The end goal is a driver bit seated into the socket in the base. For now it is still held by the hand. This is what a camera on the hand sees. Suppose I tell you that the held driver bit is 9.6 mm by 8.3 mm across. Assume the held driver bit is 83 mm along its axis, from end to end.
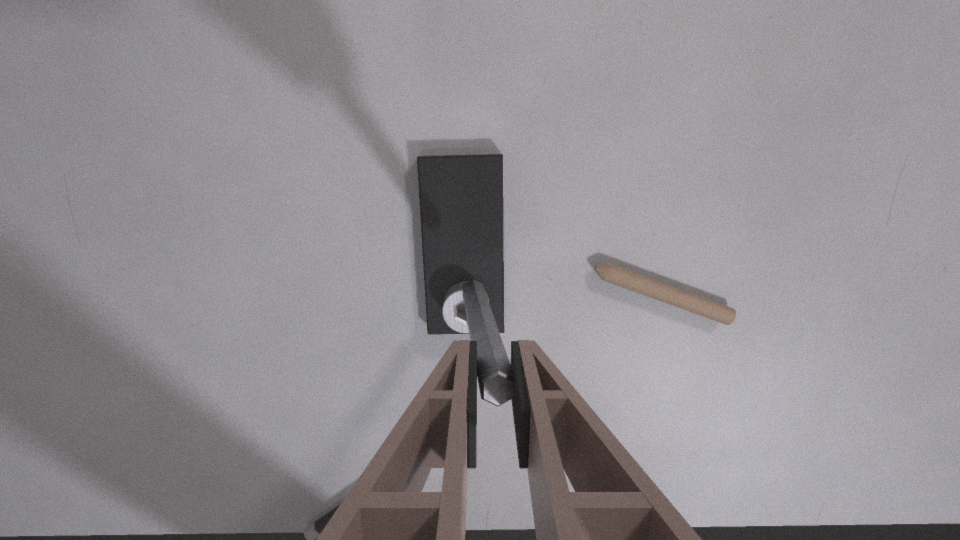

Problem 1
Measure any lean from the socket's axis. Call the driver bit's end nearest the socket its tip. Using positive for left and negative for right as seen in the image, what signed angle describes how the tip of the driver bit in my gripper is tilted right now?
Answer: 5°

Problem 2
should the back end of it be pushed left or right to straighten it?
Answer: left

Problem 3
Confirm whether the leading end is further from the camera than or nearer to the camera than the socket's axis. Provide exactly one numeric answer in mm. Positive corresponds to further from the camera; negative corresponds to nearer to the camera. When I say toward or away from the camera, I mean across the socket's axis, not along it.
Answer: -18.0

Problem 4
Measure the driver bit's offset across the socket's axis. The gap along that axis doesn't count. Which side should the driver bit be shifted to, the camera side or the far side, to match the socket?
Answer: The far side, 18.0 mm.

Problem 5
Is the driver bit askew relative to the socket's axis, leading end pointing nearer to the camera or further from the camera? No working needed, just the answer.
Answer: further

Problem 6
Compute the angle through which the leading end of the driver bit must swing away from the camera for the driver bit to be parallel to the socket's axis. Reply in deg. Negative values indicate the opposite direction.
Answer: -2

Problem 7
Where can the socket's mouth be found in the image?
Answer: (465, 312)

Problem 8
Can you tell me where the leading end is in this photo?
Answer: (472, 289)

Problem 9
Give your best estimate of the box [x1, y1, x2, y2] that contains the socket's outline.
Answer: [456, 302, 475, 321]

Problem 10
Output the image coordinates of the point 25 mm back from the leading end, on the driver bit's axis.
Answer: (477, 309)

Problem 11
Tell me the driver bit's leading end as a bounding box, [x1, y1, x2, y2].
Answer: [463, 280, 480, 298]

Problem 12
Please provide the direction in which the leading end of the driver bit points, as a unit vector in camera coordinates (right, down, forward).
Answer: [-0.09, -0.25, 0.96]

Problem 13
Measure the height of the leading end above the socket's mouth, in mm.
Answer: 19.3

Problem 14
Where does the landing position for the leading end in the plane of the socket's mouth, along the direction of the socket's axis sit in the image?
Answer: (473, 275)

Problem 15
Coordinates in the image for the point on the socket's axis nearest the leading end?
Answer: (464, 328)

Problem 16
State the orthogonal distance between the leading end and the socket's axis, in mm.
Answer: 18.1
